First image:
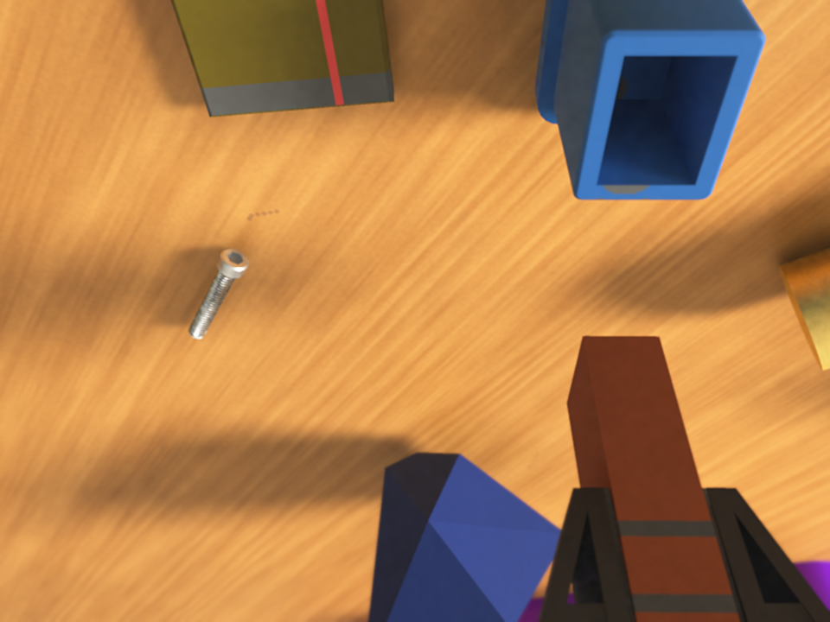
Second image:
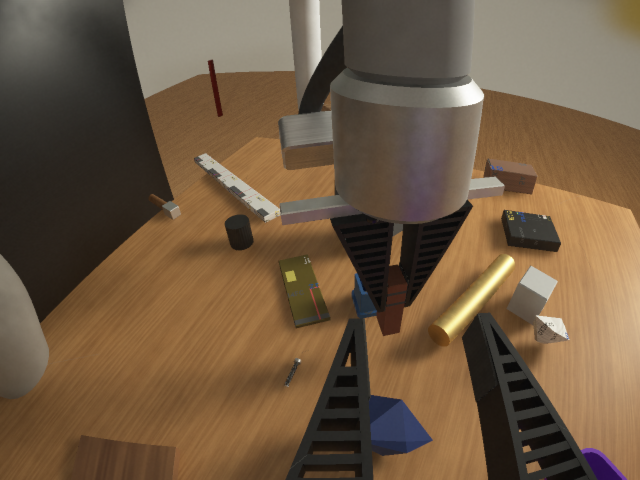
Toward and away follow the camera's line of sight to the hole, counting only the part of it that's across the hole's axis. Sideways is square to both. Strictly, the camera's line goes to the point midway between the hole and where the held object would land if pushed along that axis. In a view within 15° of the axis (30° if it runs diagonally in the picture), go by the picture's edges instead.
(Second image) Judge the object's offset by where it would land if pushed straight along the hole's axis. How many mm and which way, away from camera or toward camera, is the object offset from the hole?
36.0 mm toward the camera.

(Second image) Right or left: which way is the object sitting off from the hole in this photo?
right
